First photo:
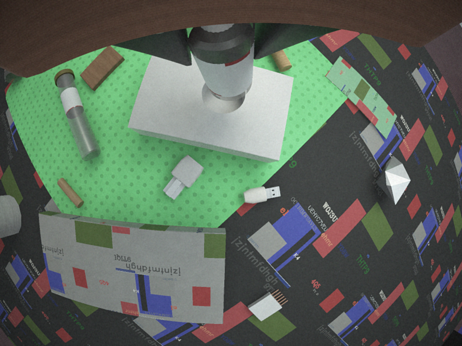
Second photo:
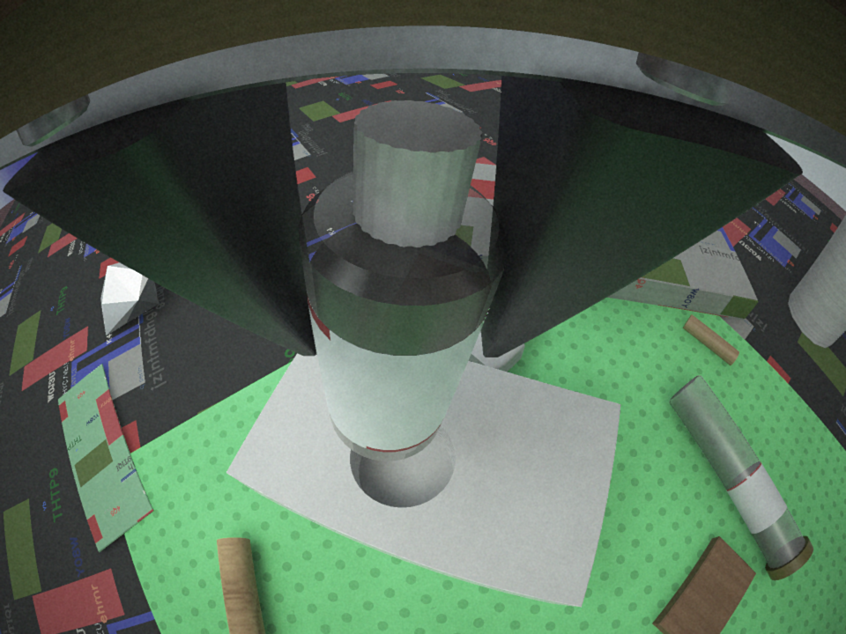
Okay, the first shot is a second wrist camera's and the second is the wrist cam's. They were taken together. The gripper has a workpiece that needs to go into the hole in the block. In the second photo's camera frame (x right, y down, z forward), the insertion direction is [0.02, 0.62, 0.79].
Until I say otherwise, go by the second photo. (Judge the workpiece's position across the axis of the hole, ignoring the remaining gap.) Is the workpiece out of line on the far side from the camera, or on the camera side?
On the far side from the camera, 3.7 mm.

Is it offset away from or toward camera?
Away

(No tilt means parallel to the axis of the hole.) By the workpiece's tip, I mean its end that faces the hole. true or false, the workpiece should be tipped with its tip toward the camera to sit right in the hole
true

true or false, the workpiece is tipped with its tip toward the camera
false

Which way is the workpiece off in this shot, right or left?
It's off to the left.
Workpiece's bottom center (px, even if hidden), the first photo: [229, 81]
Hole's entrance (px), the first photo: [223, 92]
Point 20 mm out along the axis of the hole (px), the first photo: [224, 81]
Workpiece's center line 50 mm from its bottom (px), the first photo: [220, 32]
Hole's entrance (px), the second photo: [402, 456]
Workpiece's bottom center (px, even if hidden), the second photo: [385, 410]
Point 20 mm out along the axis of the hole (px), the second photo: [397, 432]
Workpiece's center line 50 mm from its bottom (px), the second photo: [401, 260]
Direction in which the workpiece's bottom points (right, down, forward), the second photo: [-0.12, 0.61, 0.78]
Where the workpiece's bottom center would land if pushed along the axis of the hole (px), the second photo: [394, 446]
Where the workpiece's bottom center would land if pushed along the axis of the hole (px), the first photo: [227, 96]

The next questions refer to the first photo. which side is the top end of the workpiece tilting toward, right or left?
left

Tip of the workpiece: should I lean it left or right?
Left.
